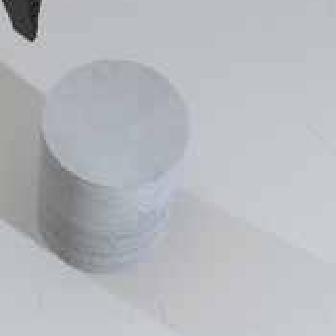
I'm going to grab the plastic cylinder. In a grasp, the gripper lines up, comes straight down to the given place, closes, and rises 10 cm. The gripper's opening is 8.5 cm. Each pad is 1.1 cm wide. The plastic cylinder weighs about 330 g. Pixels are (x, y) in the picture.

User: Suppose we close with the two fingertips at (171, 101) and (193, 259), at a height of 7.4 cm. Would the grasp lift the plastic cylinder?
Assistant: No
